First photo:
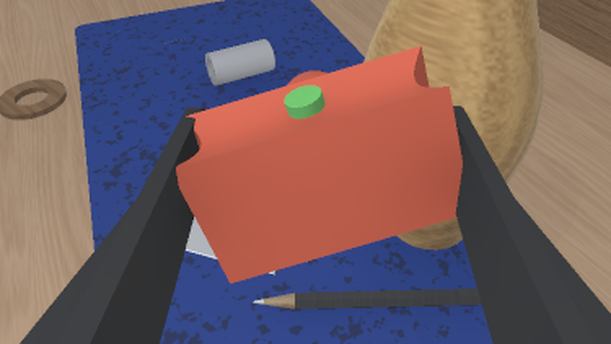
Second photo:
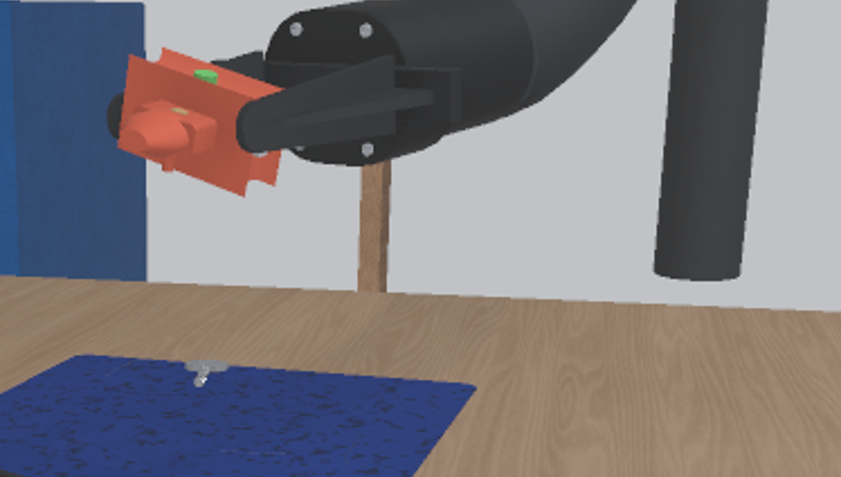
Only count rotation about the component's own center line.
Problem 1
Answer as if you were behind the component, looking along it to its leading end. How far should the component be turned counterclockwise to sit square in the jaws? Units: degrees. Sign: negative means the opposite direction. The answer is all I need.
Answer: -15

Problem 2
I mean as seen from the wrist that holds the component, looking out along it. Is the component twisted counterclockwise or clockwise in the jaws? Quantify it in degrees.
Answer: 15° counterclockwise

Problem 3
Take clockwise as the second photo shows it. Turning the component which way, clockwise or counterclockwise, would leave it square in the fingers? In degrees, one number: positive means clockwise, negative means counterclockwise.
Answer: -15
